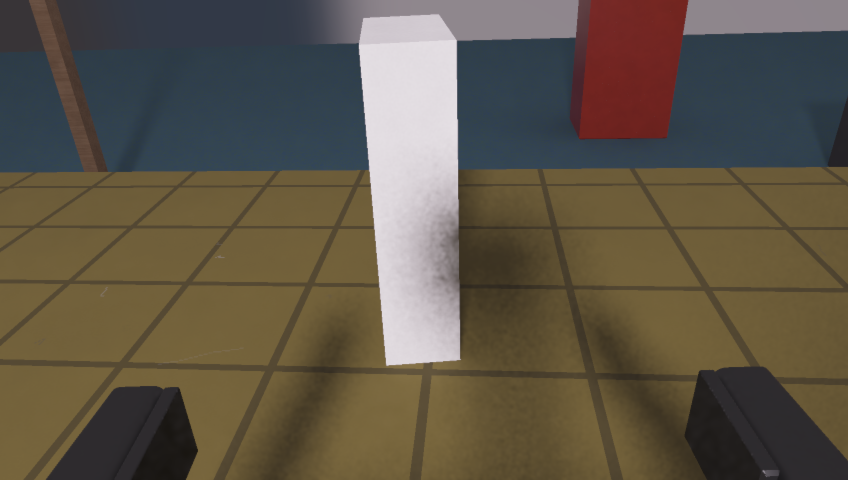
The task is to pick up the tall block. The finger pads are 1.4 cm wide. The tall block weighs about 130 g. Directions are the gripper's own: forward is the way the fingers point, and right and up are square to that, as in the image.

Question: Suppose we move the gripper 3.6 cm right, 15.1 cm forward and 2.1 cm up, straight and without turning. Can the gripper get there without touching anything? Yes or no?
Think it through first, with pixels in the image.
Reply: Path of the gripper's tip: (438, 410) to (523, 68)
Height above the table: 6.7 cm to 8.8 cm
After 9.8 cm, a finger hits the tall block at (366, 122).
Answer: No

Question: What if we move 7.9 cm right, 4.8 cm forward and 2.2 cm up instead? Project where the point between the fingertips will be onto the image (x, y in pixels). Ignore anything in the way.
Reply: (801, 158)

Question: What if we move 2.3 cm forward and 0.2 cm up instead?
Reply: (437, 314)
